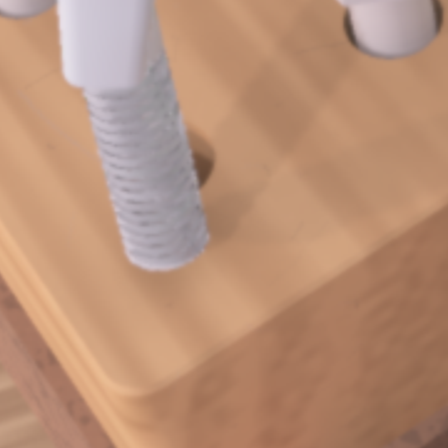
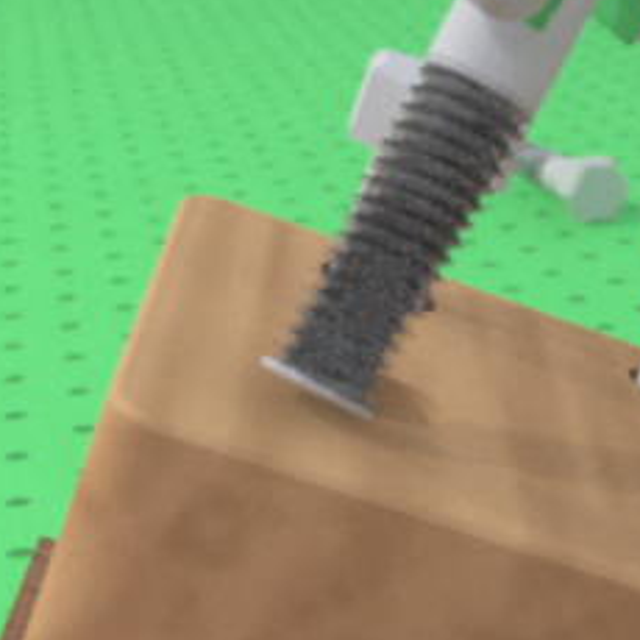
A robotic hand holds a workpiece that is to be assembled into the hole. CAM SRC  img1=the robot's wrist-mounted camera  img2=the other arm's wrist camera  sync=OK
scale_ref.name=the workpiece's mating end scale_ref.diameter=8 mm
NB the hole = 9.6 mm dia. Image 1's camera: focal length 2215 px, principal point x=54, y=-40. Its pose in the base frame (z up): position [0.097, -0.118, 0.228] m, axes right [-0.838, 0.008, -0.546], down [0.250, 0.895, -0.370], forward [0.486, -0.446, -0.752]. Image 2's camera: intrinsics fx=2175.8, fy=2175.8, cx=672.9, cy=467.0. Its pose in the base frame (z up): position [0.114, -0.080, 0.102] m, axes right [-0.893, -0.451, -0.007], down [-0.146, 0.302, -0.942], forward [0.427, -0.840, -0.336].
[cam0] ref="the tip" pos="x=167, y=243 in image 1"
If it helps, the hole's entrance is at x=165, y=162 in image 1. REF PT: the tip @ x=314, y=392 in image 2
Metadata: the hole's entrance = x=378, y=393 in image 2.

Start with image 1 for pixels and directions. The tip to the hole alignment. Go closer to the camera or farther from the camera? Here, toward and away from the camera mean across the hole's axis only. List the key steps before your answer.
Image 1: tip at x=167, y=243, hole at x=165, y=162
Image 2: tip at x=314, y=392, hole at x=378, y=393
Let g be the gap along the axis, d the offset away from image 1's camera, and s the offset to the right in image 1
s ≈ -2.5 mm
In image 1 it looks -7.0 mm out along the axis: 0.58 g + 0.82 d + 0.01 s = -7.0
In image 2 it looks -1.3 mm out along the axis: 0.96 g + 0.28 d - 0.04 s = -1.3
Solving: g = 1.3 mm, d = -9.4 mm
=> Farther
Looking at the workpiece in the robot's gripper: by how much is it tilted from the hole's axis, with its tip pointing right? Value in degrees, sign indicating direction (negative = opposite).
-6
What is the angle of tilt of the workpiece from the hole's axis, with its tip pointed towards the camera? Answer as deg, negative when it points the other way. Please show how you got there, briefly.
If it were straight, the workpiece would be seen about 33° from end-on
It's seen about 51° from end-on
Its tail end leans 51 - 33 = 18° farther from the camera, so its tip points closer to the camera
=> 18
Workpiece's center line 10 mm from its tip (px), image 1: x=146, y=158
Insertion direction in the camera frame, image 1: [0.24, 0.61, 0.75]
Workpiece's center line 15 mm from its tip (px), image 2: x=429, y=181
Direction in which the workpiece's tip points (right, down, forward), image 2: [-0.47, 0.88, -0.03]
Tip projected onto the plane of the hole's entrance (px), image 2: x=308, y=410
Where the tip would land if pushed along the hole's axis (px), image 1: x=170, y=251
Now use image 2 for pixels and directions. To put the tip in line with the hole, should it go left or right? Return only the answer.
Right
